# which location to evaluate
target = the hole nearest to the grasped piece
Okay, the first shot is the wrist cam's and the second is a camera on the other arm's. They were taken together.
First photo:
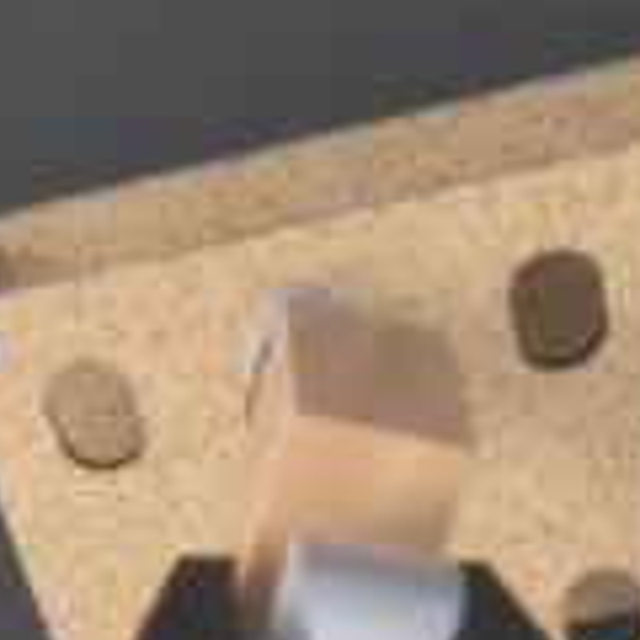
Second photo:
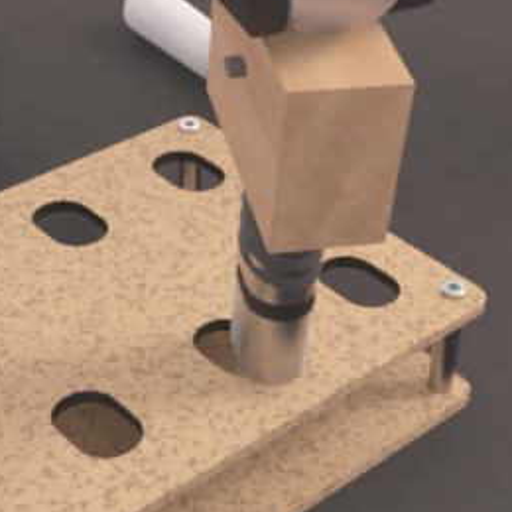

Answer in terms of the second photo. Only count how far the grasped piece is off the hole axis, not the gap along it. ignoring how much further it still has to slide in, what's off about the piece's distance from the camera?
it's too close
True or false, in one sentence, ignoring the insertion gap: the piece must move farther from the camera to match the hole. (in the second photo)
True, it must move farther from the camera.
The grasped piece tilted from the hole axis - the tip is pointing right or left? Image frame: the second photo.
Left
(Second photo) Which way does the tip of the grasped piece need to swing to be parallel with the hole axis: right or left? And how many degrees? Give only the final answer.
3 degrees right
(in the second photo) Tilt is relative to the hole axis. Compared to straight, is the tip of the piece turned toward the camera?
No
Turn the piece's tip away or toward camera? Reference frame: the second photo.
toward
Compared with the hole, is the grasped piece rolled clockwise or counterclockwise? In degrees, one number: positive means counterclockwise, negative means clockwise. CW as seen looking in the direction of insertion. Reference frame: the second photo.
-28
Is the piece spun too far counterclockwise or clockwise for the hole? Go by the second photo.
Clockwise
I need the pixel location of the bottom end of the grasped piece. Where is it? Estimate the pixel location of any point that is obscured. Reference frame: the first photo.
[296, 337]
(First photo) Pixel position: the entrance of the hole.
[322, 364]
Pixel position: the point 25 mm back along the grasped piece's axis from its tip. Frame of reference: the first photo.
[304, 426]
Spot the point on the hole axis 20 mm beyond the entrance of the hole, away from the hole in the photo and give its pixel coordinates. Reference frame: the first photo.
[334, 447]
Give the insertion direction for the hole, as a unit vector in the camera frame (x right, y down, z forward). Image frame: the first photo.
[-0.01, -0.59, 0.81]
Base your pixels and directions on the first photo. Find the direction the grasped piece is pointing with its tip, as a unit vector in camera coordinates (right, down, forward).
[0.01, -0.52, 0.85]
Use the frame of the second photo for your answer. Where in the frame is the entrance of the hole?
[236, 347]
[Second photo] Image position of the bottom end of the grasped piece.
[267, 351]
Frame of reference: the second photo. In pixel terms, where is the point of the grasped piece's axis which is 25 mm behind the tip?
[280, 240]
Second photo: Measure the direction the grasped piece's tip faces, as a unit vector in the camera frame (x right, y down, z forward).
[-0.07, 0.73, 0.68]
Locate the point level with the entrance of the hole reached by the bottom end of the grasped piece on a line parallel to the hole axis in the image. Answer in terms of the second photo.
[267, 357]
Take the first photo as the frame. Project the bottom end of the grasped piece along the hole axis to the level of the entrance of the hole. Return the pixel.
[295, 332]
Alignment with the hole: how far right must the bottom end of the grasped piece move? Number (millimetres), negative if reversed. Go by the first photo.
2.9
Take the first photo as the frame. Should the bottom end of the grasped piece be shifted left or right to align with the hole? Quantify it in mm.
2.9 mm right
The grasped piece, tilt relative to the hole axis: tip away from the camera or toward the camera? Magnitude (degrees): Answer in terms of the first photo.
5 degrees away
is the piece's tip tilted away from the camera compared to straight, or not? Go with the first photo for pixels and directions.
yes
